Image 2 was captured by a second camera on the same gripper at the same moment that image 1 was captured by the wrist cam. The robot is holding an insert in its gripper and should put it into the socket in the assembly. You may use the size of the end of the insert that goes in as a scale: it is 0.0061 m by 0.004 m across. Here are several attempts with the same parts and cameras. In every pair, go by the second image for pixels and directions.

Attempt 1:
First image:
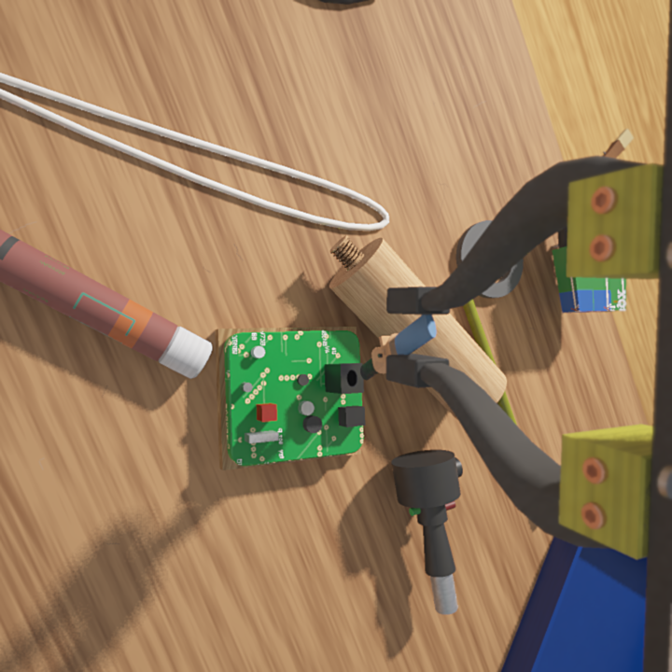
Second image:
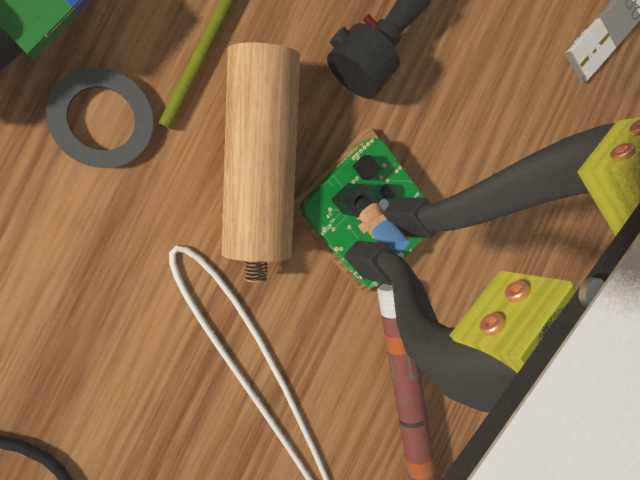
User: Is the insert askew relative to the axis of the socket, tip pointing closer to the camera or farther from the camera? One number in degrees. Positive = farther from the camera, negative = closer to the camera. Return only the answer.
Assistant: +9.5

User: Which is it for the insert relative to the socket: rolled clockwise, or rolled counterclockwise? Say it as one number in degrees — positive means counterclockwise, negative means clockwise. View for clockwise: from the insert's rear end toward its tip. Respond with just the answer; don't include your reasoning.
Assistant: 0.0

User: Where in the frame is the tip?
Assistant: (362, 202)

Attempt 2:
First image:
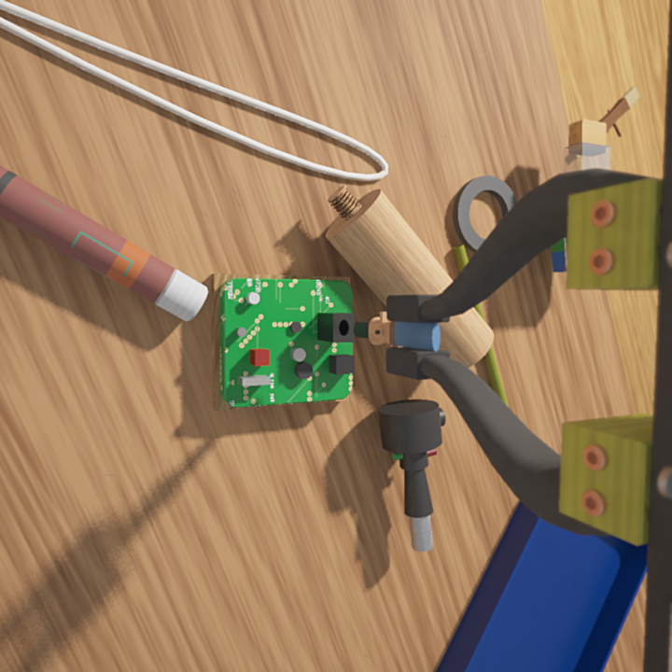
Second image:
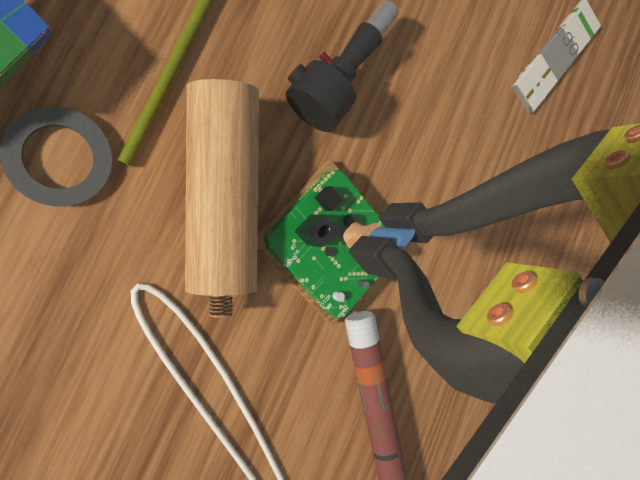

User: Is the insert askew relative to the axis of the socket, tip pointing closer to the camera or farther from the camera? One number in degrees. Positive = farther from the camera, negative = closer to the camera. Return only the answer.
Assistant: 0.0

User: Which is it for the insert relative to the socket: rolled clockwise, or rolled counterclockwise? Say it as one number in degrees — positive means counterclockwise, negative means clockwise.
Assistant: 0.0

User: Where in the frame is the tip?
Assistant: (336, 232)
